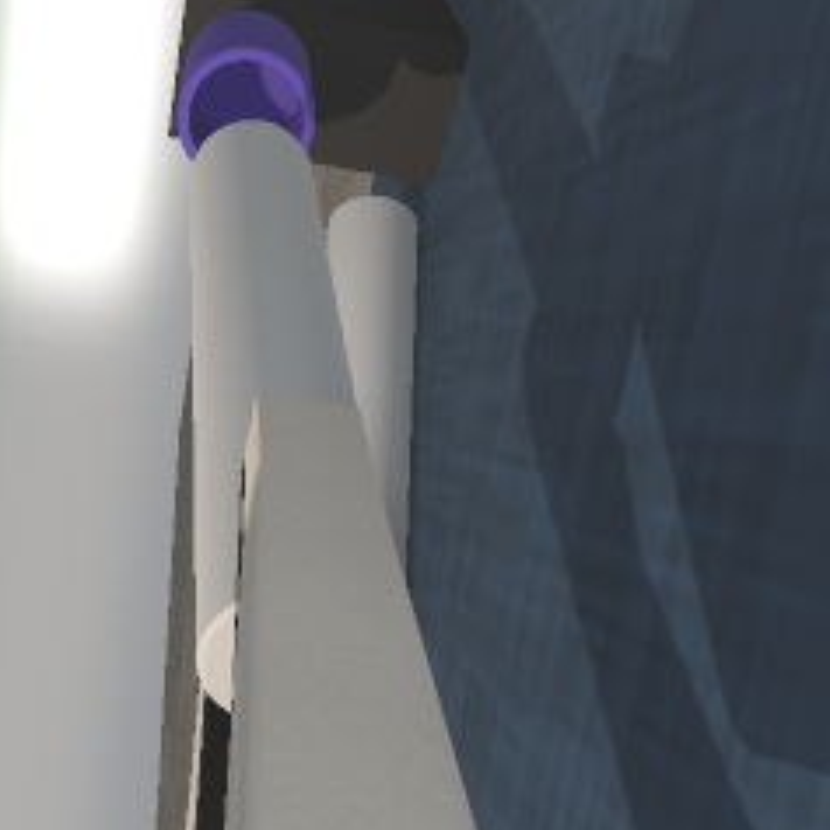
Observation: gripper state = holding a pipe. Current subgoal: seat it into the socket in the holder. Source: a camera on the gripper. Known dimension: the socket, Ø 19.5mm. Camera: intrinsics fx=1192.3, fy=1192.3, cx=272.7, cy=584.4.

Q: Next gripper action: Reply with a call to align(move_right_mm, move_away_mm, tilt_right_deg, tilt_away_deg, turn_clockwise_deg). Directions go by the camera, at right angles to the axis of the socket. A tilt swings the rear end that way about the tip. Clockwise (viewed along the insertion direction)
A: align(-0.8, -0.4, -2, -5, 0)
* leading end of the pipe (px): (251, 180)
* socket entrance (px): (246, 121)
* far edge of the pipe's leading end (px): (250, 237)
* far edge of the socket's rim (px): (246, 179)
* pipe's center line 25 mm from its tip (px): (259, 259)
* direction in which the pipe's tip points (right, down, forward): [-0.06, -0.67, 0.74]
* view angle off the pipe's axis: 23.6 deg
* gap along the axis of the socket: 28 mm
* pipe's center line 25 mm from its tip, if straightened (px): (251, 245)
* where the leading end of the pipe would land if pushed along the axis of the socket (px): (251, 124)
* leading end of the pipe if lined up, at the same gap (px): (245, 178)
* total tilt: 5.2 deg
